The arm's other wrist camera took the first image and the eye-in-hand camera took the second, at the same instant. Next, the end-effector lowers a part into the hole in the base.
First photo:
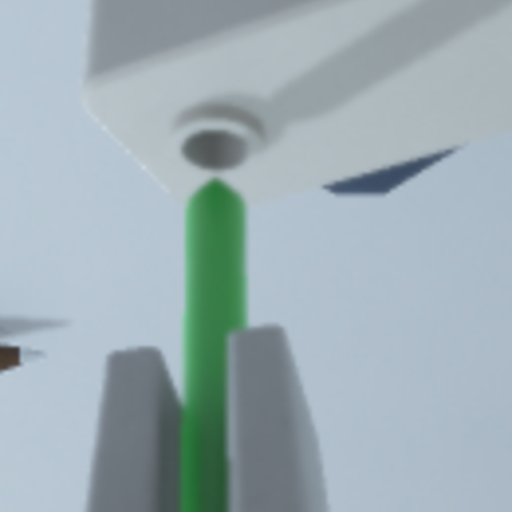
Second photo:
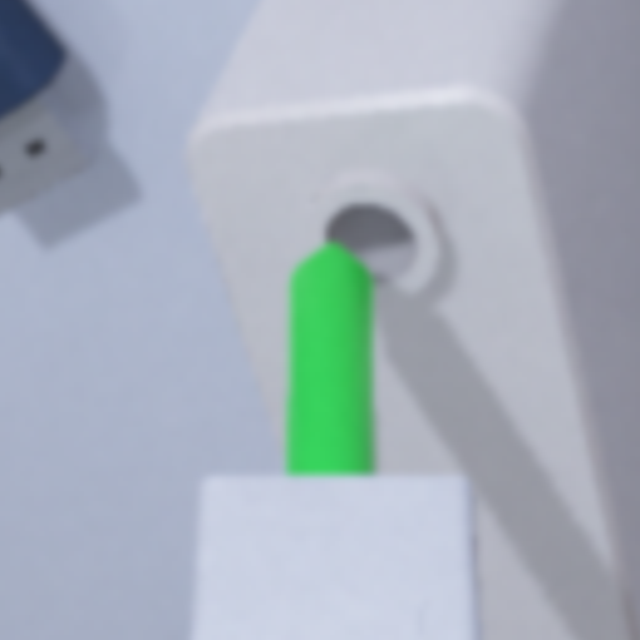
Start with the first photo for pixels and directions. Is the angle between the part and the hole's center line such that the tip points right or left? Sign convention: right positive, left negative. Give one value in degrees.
-2

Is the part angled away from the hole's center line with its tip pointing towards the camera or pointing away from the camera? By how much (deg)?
15° away

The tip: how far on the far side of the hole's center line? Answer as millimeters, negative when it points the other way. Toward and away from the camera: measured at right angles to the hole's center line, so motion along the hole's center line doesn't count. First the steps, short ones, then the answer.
The first photo: tip at [215, 184], hole at [216, 150]
The second photo: tip at [331, 251], hole at [371, 243]
Let g be the gap along the axis, d the offset away from the first photo's camera, and s the offset to the right in the first photo
s ≈ 0.1 mm
In the first photo it looks 3.4 mm out along the axis: 0.81 g + 0.59 d = 3.4
In the second photo it looks -2.4 mm across the axis (right is positive): -1.0 d + 0.03 s = -2.4
Solving: g = 2.4 mm, d = 2.4 mm
Answer: 2.4
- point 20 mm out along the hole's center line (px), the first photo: [208, 320]
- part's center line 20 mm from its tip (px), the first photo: [215, 322]
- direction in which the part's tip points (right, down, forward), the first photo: [0.00, -0.75, 0.66]
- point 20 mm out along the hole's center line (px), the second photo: [303, 410]
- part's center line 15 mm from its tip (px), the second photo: [330, 396]
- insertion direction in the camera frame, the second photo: [0.24, -0.66, 0.71]
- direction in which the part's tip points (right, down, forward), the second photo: [0.00, -0.75, 0.66]
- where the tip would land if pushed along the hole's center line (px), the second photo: [339, 232]
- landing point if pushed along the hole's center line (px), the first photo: [216, 164]

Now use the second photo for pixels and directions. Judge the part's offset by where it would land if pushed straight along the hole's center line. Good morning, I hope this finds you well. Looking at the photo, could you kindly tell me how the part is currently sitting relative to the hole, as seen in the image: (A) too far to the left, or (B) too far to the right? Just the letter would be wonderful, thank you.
A

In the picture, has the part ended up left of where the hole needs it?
Yes
